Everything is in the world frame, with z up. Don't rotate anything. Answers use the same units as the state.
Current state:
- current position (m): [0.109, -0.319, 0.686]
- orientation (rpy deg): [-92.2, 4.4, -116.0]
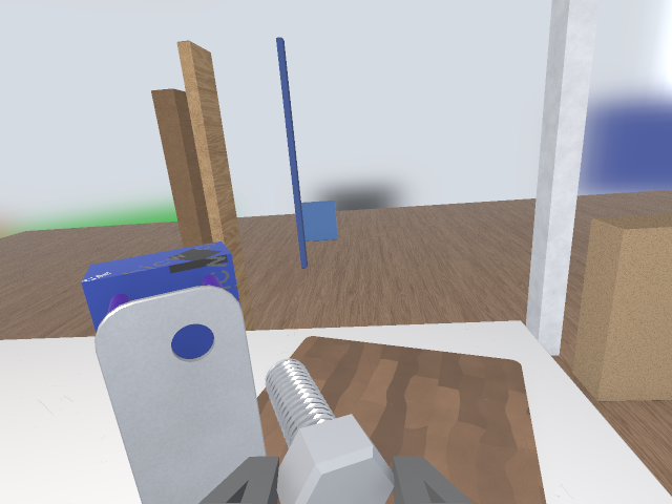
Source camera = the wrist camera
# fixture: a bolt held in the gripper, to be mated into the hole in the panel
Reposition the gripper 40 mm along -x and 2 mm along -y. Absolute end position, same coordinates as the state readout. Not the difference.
[0.069, -0.321, 0.686]
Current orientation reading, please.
[-92.2, 4.4, -116.0]
